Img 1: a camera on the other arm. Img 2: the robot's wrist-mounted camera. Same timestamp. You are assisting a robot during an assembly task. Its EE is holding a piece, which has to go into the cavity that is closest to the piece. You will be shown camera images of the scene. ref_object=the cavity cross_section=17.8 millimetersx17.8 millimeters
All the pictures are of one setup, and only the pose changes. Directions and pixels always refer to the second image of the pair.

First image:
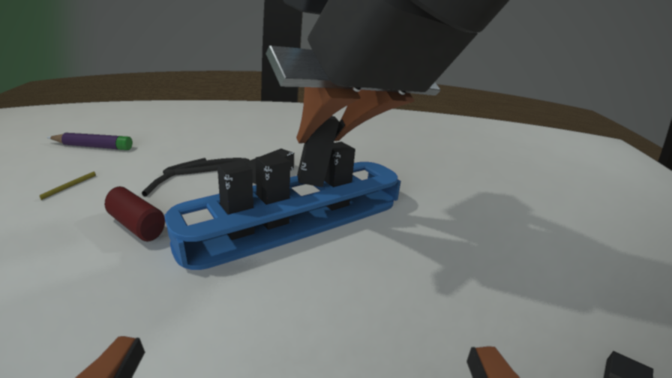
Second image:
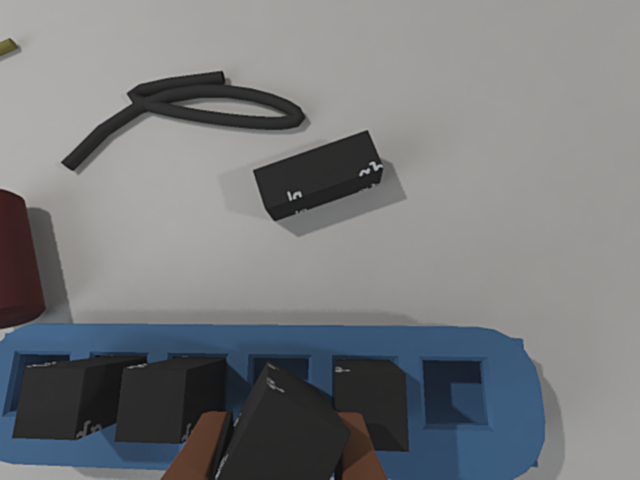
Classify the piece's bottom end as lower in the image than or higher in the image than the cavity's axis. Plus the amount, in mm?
lower, 2.4 mm
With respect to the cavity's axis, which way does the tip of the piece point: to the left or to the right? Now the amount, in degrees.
left, 12°
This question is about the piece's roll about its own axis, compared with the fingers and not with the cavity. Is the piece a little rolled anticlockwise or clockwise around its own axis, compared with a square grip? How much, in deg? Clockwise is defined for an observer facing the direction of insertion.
clockwise, 28°
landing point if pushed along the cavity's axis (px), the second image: (281,397)

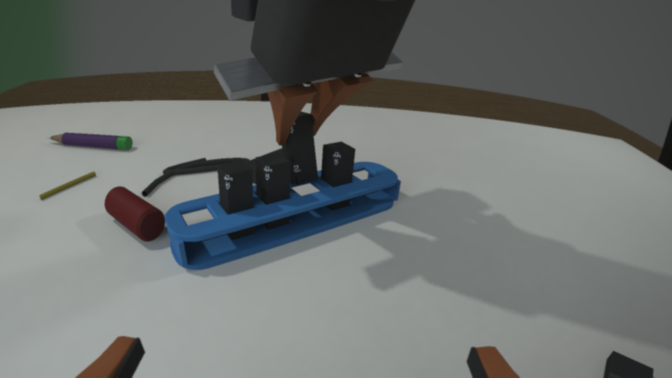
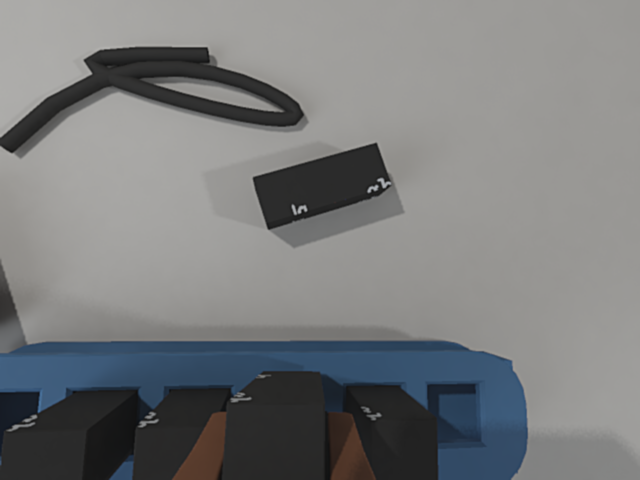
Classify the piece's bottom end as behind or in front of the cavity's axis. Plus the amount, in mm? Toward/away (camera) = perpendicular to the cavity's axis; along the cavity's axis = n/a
in front, 6.0 mm
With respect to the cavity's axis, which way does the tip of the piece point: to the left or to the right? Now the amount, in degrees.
right, 5°
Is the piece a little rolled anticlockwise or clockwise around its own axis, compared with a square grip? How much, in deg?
0°
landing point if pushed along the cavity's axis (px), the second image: (290,397)
